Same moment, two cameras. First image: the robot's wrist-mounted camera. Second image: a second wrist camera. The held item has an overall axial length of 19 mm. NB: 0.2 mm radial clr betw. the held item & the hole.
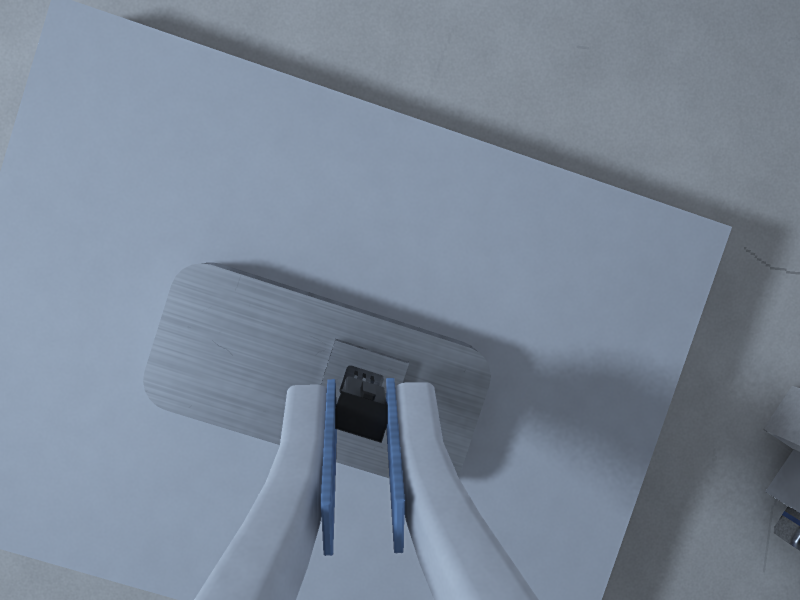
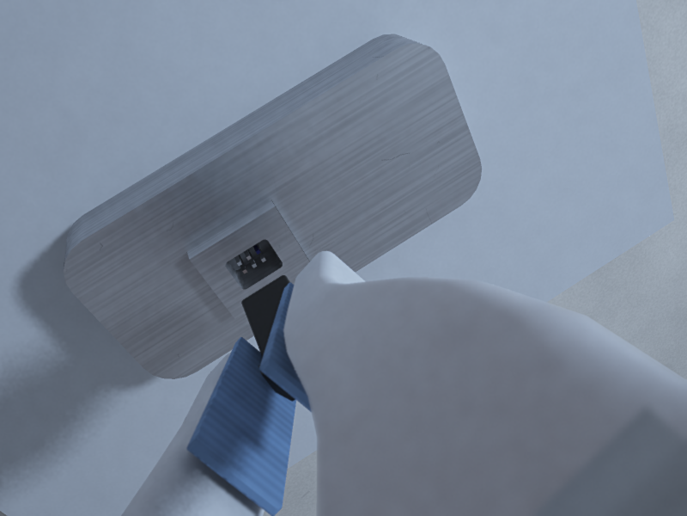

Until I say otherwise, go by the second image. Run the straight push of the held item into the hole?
Yes. It's lined up and straight, so guide it straight in.
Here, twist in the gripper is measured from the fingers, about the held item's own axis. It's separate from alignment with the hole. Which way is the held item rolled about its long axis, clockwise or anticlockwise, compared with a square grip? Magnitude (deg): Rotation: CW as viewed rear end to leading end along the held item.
clockwise, 19°
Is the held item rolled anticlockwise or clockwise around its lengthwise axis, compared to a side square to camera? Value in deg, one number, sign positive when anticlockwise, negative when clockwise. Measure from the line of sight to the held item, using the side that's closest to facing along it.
8
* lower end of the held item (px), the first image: (361, 396)
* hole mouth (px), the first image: (361, 384)
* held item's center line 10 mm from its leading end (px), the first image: (361, 406)
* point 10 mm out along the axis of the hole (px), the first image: (361, 393)
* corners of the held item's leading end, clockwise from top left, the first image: (346, 375), (385, 387), (375, 416), (337, 404)
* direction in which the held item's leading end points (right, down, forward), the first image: [-0.05, -0.07, 1.00]
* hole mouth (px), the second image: (254, 264)
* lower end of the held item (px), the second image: (271, 300)
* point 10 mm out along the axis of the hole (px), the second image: (267, 291)
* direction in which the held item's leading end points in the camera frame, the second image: [-0.33, -0.44, 0.83]
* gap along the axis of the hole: 13.0 mm
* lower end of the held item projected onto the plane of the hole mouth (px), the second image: (255, 264)
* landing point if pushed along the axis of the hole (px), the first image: (361, 384)
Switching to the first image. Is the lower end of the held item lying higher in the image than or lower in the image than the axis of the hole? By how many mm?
0.0 mm
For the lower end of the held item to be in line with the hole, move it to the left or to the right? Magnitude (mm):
right, 0.1 mm
